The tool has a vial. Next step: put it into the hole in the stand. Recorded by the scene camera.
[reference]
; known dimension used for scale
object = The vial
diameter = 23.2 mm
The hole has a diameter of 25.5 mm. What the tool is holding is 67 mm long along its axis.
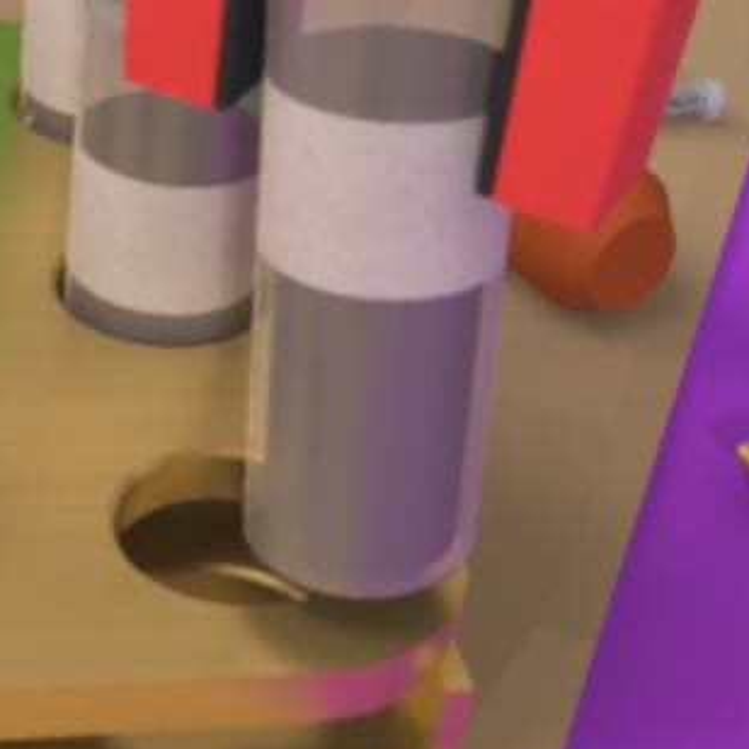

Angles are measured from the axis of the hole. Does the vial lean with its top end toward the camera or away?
away
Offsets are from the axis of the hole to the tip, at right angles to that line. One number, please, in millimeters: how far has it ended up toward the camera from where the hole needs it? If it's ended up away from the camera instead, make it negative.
+4 mm
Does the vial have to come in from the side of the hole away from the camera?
No
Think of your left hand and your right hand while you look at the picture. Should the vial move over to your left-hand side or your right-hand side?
It should move over to the left-hand side.
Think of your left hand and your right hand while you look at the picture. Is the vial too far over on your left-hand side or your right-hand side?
It's too far over on the right-hand side.
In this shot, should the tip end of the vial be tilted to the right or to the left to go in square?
It should be tilted to the left.
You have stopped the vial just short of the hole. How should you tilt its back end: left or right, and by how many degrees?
Right, 4.5°
